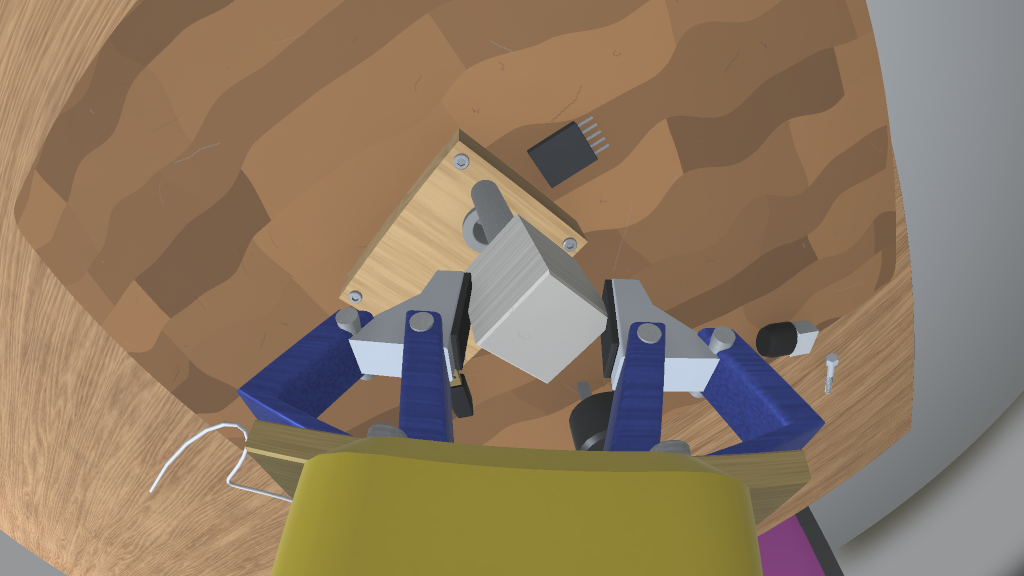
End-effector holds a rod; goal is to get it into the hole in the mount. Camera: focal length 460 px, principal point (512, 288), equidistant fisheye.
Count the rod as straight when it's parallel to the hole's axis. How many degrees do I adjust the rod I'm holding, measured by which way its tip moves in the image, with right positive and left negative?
6.1°
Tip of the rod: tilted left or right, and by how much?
Left by 6.1°
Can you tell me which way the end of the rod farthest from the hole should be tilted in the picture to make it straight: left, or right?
Left
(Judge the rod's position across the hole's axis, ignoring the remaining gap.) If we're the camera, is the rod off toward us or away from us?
toward us
